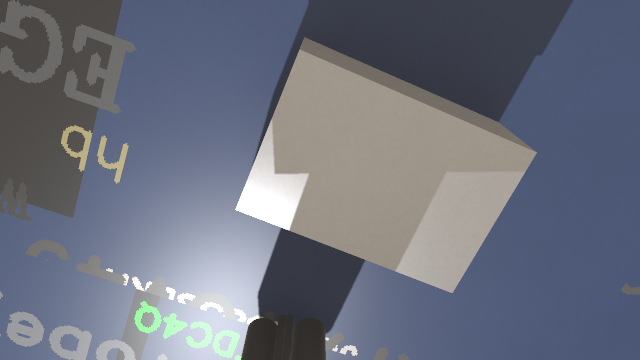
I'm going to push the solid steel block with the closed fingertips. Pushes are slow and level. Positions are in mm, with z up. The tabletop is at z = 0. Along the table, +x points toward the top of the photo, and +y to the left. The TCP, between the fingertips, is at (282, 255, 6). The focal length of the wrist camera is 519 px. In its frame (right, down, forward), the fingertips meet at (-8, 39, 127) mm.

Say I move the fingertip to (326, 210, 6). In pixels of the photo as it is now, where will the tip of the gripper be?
(493, 173)

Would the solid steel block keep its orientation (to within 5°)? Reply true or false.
false
